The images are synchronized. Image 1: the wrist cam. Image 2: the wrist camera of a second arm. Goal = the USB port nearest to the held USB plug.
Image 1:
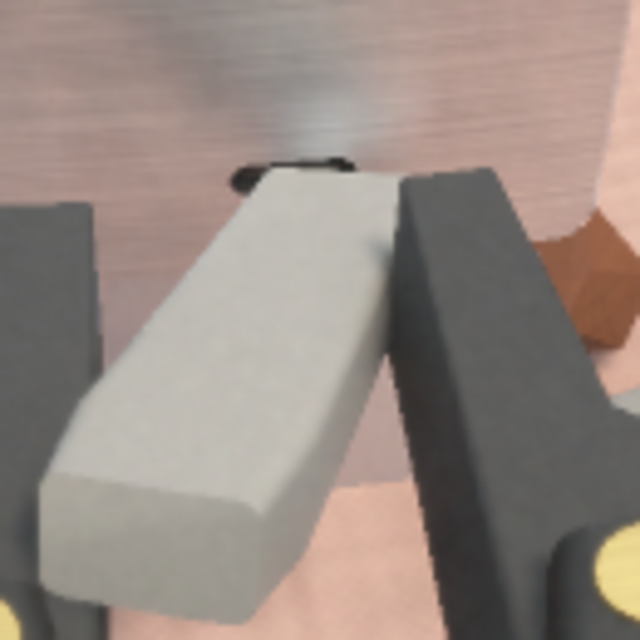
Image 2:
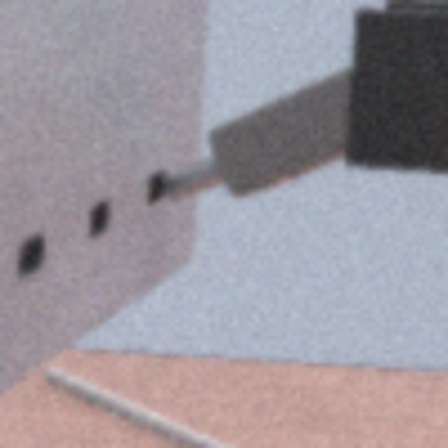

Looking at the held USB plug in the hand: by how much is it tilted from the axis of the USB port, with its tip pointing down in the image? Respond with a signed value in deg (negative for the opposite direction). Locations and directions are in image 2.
23.2

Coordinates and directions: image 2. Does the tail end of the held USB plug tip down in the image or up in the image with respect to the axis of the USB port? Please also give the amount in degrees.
23.2° up

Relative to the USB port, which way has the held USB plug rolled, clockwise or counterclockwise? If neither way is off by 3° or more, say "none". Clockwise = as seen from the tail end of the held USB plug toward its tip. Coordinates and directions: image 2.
none

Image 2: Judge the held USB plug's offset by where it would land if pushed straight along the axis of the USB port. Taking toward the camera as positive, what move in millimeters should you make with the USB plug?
4.4 mm

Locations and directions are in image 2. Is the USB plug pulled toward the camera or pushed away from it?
pushed

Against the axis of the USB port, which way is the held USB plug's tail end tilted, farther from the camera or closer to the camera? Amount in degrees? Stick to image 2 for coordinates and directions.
23.4° closer

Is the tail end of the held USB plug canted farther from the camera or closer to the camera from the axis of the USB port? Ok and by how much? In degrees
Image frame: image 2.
23.4° closer
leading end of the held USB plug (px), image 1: [359, 188]
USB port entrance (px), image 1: [293, 177]
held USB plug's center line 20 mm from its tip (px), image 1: [301, 293]
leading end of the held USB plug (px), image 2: [182, 185]
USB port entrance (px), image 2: [156, 187]
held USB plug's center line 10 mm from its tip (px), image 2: [269, 147]
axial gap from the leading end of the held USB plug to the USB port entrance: 1.6 mm
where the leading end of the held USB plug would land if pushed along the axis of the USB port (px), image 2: [165, 184]
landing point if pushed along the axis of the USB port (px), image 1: [355, 172]

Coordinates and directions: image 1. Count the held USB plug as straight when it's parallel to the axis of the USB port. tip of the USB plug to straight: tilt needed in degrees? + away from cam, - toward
-29.8°

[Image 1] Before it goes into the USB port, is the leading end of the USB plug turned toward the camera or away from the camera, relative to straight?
away
